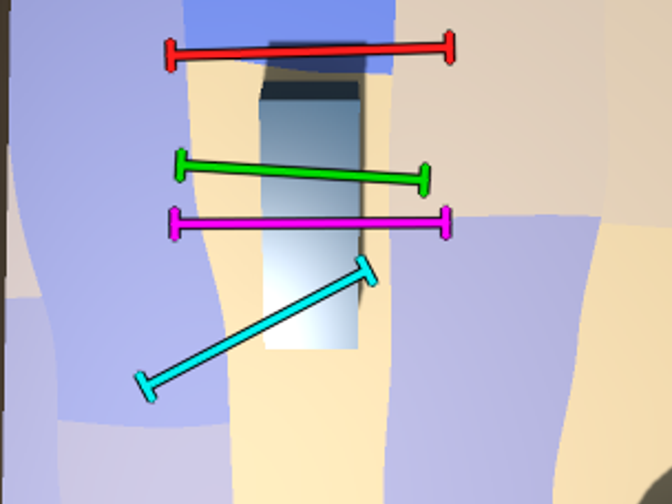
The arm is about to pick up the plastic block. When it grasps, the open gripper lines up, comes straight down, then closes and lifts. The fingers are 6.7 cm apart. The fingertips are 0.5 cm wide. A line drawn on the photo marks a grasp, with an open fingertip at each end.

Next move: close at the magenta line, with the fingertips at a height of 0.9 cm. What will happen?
It's held firmly, and lifts cleanly.
